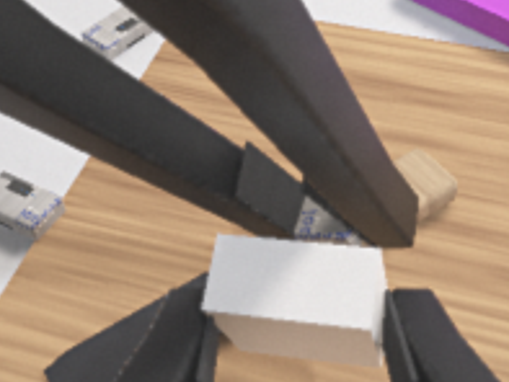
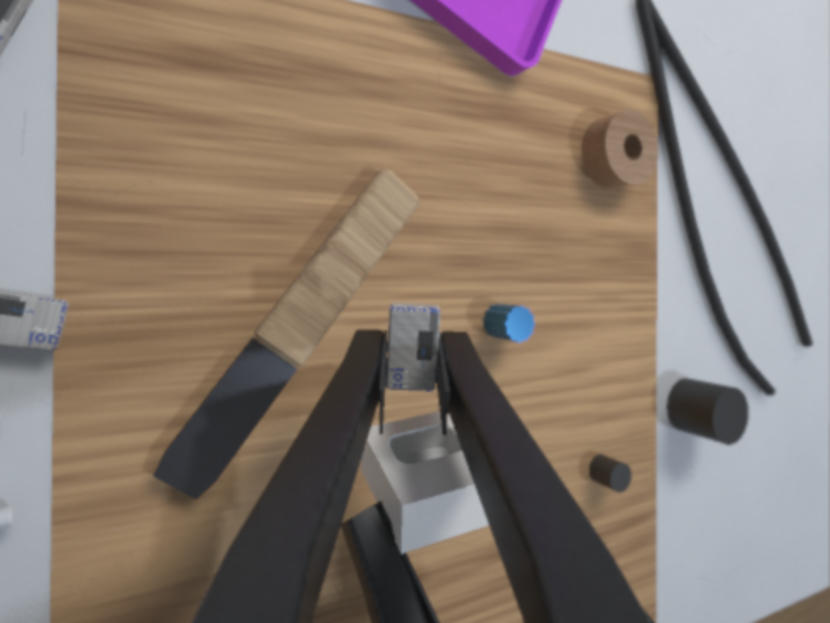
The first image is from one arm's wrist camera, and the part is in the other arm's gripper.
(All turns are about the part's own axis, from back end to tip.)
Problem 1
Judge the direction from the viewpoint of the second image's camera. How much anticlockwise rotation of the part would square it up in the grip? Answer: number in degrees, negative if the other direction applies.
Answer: 0
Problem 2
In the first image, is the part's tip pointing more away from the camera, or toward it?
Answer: Toward
